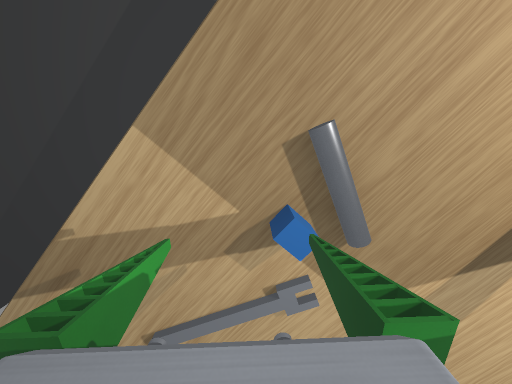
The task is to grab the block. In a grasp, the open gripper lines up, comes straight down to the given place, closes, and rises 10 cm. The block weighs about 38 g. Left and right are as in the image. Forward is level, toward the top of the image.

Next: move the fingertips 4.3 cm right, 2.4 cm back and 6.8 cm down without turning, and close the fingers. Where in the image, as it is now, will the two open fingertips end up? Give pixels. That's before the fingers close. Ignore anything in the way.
(238, 228) and (328, 225)

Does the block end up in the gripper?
Yes.
